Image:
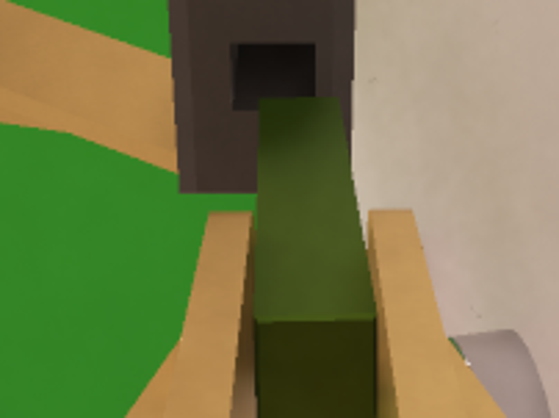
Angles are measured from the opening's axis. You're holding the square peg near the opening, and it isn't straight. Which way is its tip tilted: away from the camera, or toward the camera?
away

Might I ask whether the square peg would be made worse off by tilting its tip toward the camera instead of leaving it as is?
No

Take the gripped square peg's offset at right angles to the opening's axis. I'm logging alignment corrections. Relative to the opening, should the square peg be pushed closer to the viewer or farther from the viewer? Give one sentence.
It should be pushed closer to the viewer.

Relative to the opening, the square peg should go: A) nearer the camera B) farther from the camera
A

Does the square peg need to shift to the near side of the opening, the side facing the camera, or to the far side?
near

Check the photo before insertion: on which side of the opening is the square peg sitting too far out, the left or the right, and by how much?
The right, 2.9 mm
